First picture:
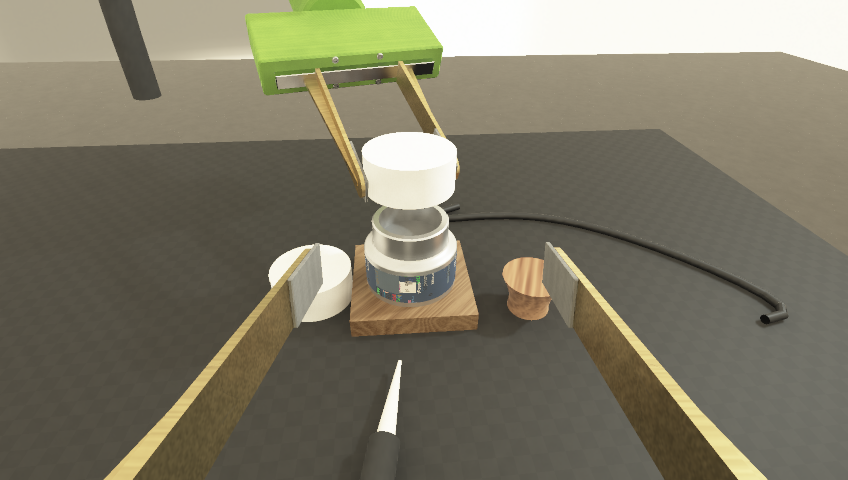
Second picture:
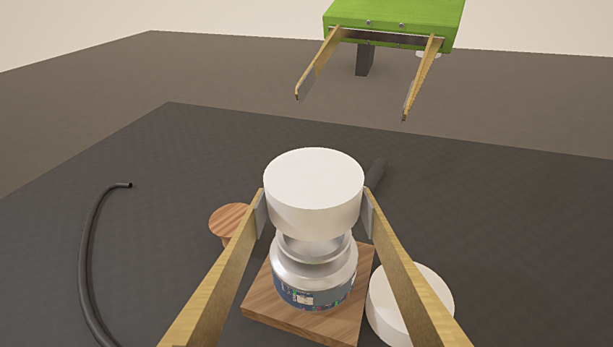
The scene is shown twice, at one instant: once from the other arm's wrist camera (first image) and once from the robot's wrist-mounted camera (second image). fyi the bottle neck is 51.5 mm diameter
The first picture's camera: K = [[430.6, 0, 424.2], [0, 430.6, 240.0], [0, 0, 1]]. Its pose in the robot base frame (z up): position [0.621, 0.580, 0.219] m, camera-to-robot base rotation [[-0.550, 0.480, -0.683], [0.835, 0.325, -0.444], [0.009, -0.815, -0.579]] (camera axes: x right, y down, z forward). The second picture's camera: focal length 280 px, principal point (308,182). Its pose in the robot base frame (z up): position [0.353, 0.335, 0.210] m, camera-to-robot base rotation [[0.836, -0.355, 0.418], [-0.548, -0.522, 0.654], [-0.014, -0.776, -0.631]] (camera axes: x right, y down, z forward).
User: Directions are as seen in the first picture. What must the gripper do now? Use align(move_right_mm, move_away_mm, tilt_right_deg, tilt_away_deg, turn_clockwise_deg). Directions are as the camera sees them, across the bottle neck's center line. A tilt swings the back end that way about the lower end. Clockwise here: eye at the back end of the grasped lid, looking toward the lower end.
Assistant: align(0.2, 0.0, 0, 0, 0)
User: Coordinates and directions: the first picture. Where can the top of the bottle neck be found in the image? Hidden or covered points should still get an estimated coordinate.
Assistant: (410,217)
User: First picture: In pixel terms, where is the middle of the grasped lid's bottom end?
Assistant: (409,186)
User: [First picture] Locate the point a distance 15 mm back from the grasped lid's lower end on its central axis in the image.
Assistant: (409,164)
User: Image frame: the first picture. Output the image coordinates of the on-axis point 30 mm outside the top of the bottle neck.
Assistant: (409,177)
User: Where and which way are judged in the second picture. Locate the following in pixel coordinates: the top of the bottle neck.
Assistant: (313,230)
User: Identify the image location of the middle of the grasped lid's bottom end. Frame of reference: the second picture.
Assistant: (313,205)
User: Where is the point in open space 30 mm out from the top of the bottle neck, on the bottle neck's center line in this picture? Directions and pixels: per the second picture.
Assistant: (313,198)
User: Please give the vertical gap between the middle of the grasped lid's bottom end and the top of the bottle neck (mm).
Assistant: 23 mm
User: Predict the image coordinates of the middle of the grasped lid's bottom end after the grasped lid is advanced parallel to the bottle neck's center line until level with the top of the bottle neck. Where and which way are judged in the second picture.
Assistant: (313,230)
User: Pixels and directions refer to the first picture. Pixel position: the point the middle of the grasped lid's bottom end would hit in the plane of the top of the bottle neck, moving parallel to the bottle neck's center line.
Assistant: (410,217)
